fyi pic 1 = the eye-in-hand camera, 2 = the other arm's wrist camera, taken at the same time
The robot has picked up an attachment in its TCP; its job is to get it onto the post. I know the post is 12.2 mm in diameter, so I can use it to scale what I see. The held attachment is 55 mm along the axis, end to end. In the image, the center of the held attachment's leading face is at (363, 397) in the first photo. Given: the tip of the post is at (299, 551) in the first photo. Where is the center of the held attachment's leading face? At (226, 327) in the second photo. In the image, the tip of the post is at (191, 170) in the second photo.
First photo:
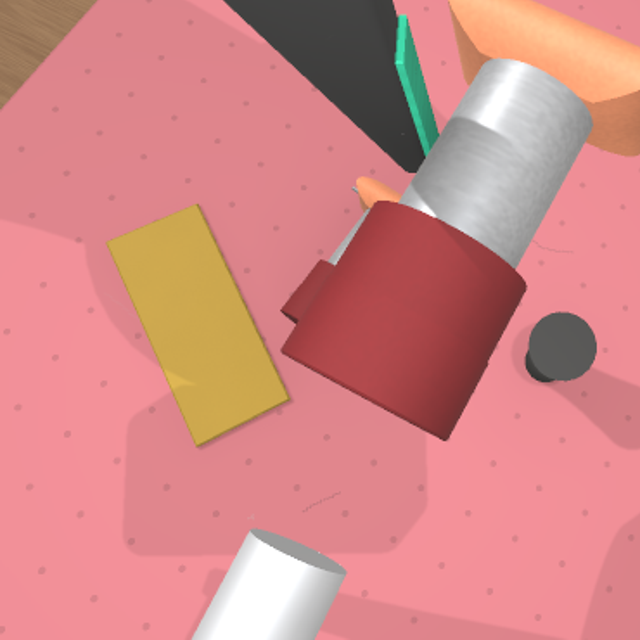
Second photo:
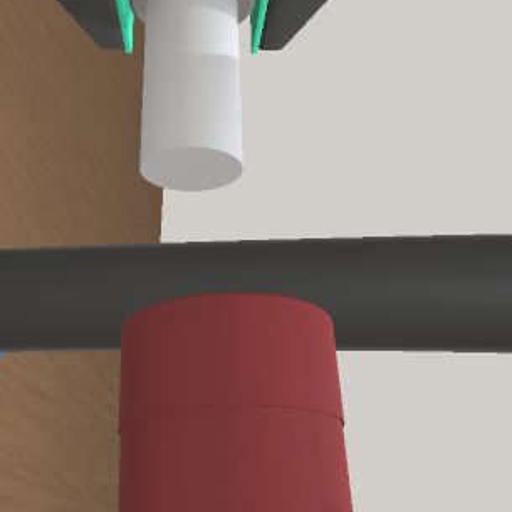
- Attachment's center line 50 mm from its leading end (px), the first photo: (553, 70)
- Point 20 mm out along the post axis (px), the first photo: (380, 392)
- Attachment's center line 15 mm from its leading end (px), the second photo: (233, 481)
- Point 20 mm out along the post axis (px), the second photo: (190, 341)
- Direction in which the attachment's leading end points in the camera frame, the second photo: [-0.03, -0.84, 0.55]
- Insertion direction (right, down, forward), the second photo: [0.00, -0.87, 0.50]
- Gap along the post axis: 18.4 mm
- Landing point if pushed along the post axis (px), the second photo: (223, 172)
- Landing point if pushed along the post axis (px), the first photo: (285, 550)

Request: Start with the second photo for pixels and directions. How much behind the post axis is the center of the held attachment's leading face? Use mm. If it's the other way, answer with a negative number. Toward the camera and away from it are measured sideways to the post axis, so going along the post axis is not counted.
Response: 0.6

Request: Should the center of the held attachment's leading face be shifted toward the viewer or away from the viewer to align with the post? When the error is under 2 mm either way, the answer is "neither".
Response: neither

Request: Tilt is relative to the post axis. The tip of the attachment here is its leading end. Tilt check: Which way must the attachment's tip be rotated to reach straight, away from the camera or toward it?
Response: The tip must be rotated 3° toward the camera.

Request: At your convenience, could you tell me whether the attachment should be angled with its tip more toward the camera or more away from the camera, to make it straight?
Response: Toward

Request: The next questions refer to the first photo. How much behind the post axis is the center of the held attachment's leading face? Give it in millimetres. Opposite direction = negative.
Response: -3.6

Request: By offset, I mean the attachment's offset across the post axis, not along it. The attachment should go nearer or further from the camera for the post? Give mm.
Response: Further, 3.6 mm.
